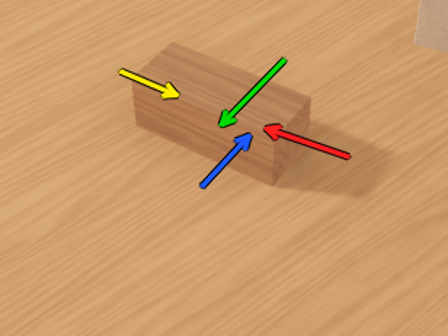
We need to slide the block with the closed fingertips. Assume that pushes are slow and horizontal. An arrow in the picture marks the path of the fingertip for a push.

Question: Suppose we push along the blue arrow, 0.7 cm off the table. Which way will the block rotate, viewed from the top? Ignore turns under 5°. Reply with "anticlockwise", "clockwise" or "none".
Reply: anticlockwise
